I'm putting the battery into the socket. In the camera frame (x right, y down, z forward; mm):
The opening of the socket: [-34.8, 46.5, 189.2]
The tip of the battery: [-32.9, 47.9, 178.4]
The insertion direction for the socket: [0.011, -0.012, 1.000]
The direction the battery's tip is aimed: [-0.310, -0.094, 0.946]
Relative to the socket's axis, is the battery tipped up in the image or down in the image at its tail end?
Down

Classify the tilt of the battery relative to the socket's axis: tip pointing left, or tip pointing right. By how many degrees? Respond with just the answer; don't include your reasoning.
19° left

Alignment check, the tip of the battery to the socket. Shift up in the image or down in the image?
Up

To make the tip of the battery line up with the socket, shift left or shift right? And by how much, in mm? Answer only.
2 mm left
